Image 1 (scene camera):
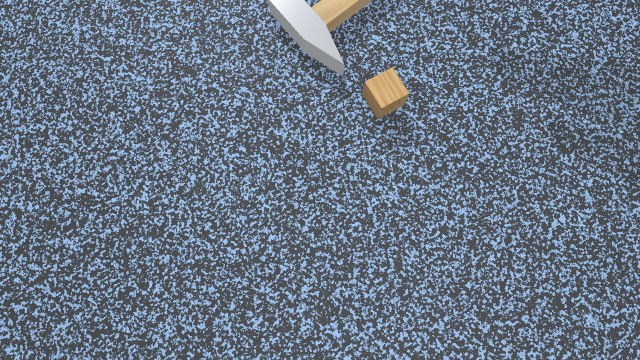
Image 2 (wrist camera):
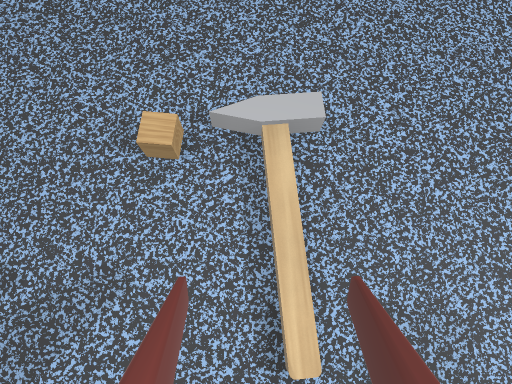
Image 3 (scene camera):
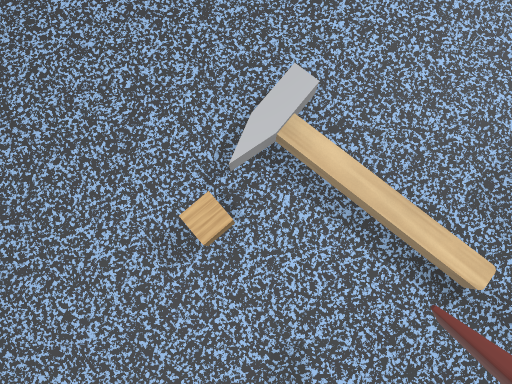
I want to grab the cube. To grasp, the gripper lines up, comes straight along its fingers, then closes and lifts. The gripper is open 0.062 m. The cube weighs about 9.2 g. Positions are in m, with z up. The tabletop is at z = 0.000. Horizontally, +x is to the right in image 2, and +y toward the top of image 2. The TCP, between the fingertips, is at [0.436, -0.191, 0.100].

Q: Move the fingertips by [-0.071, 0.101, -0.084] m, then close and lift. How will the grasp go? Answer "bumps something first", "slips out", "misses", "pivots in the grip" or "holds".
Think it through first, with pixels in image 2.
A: Open fingertips: [118, 143] and [204, 144]
Their height above the table: 0.016 m
Way in: clear.
The fingers overlap it by 0.010 m from their tips.
Width at the pads: 0.024 m
Once gripped, the pads press on it head-on.
Weight: about 9.2 g
Center of mass: [161, 136]
The pads can hold that.
Answer: holds
